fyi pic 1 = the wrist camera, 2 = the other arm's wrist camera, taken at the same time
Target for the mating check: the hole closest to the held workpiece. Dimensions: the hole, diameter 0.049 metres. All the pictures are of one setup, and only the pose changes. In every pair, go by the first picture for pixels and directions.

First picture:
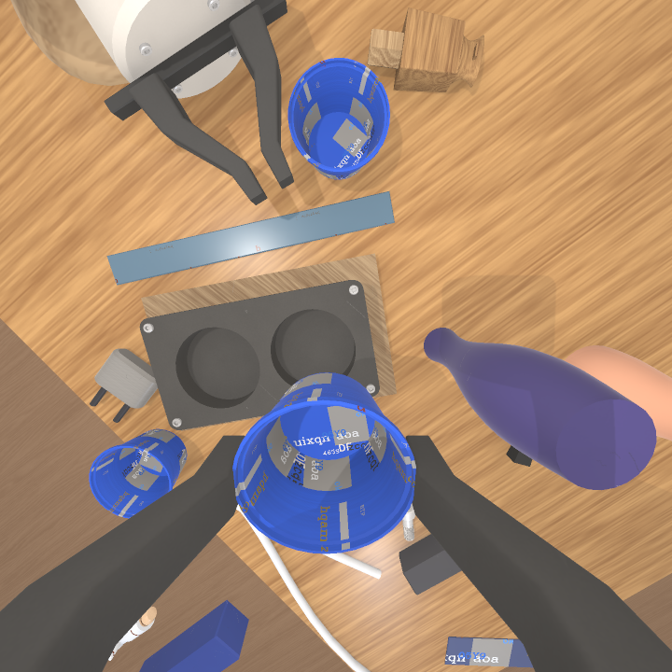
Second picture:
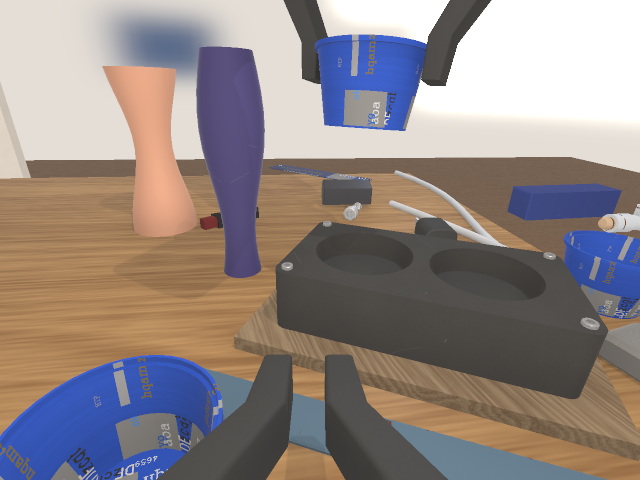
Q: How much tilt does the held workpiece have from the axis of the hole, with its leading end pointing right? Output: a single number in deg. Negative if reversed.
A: -1.1
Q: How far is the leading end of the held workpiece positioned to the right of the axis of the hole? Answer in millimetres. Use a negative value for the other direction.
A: 11.9
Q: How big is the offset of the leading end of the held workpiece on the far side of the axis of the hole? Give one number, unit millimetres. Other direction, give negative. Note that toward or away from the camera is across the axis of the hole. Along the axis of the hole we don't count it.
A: 11.0

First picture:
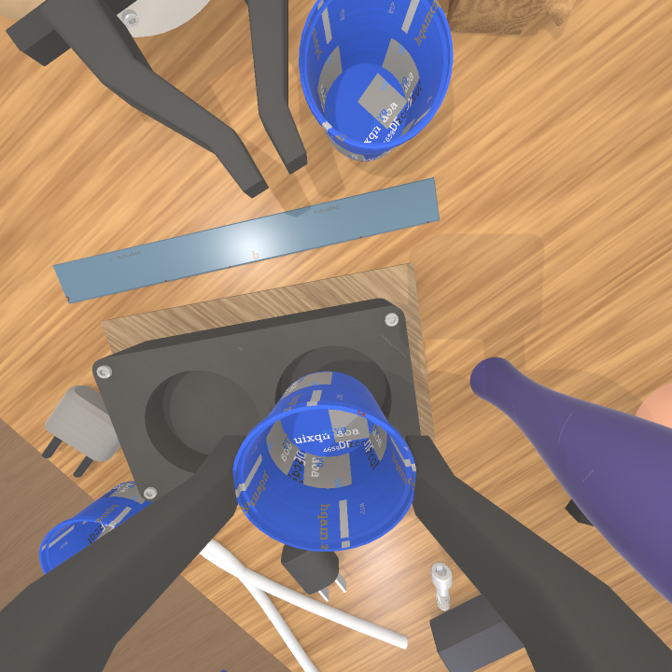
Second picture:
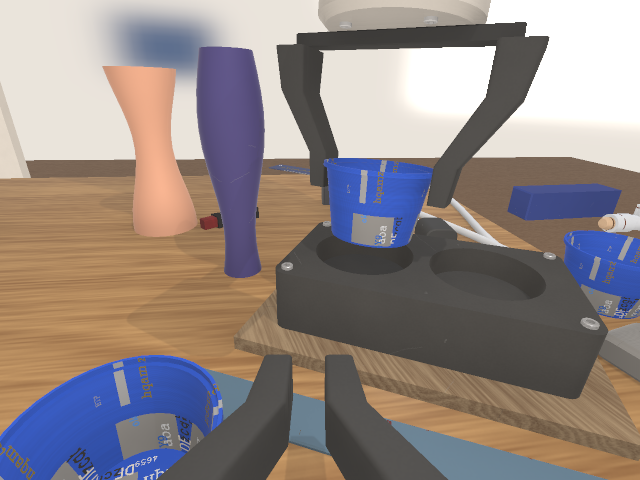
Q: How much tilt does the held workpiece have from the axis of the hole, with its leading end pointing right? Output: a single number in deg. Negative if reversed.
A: 0.2
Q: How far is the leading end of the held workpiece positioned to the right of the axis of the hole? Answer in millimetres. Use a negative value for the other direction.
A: -2.1
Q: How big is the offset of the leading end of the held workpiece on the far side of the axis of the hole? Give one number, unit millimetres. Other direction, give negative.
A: 1.6

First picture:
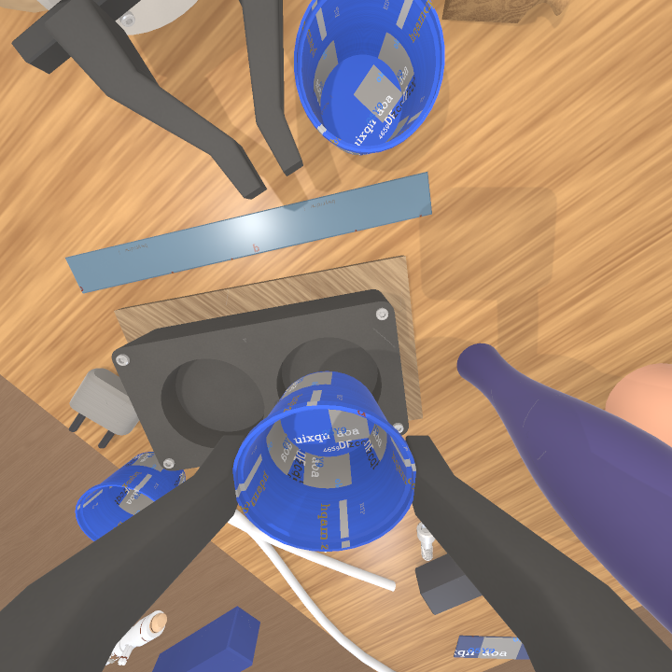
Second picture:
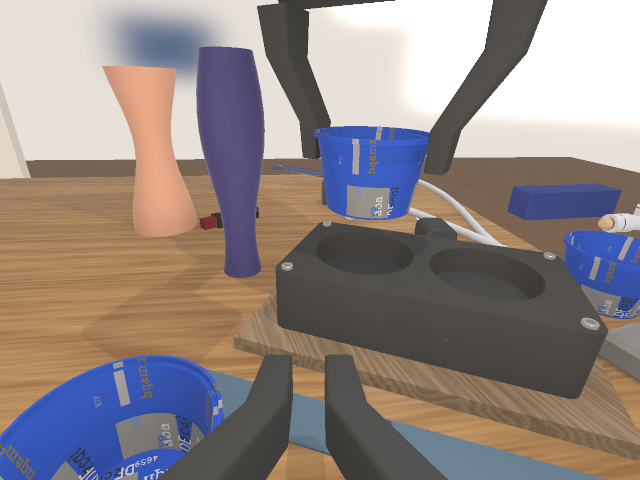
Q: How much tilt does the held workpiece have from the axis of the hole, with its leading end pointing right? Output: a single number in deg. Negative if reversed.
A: 0.0
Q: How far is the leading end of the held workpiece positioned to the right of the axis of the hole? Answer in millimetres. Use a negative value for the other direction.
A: 0.0
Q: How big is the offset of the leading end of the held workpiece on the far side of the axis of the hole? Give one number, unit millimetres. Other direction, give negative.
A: 0.0

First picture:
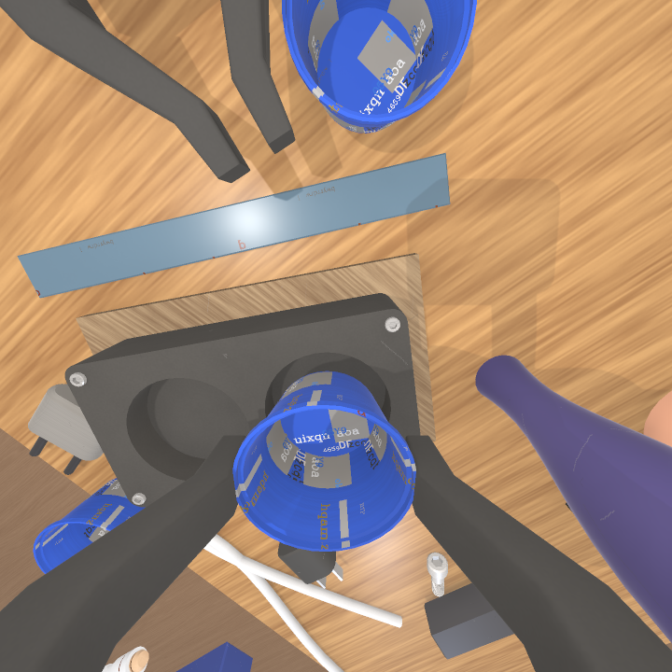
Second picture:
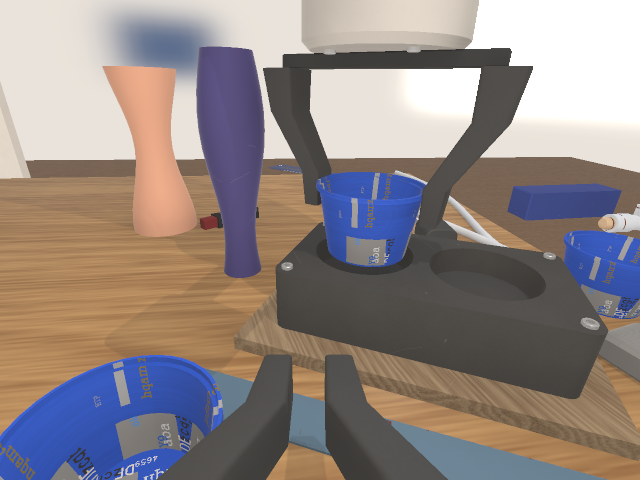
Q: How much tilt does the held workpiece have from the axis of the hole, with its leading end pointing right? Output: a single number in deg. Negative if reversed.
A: 0.0
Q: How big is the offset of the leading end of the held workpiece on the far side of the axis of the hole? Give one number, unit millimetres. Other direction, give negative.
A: 2.3

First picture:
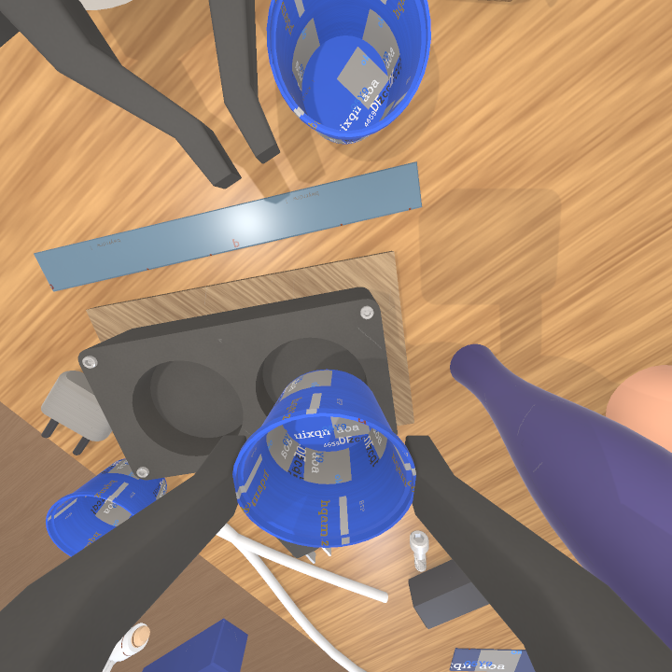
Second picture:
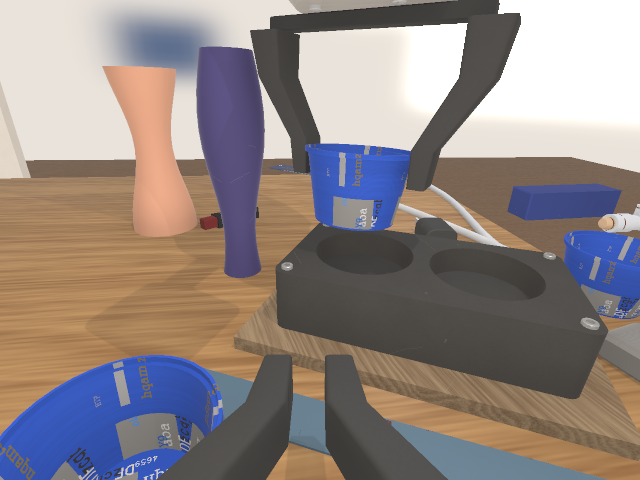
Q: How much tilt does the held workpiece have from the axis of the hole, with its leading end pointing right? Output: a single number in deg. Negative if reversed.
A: -0.4
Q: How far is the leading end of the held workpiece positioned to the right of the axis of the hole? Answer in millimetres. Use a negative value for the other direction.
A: 7.4
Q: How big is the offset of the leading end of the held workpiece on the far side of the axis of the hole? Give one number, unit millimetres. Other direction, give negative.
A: 0.5

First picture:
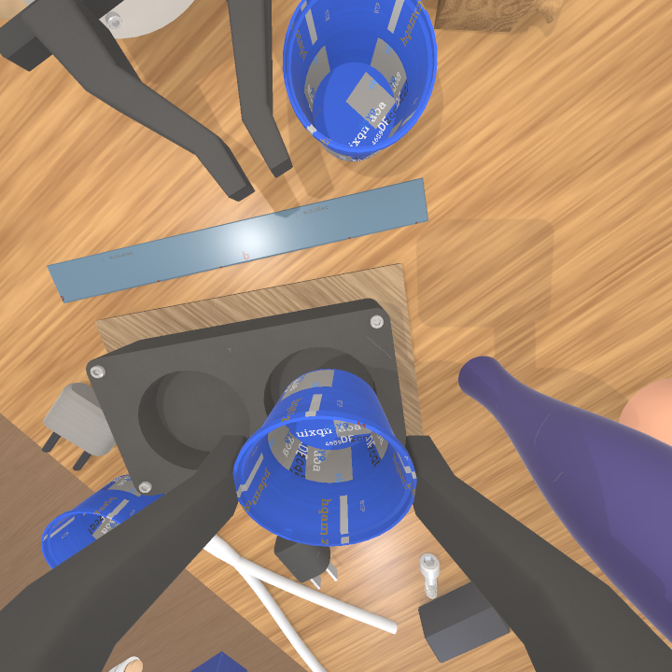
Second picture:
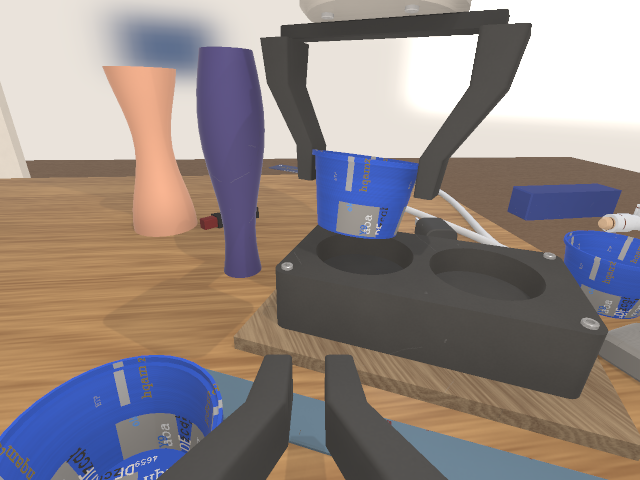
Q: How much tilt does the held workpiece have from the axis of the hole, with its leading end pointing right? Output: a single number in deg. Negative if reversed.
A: 0.8
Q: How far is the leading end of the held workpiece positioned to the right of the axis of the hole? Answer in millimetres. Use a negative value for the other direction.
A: 4.0
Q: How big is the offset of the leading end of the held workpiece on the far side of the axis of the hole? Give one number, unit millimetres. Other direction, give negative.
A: -2.3
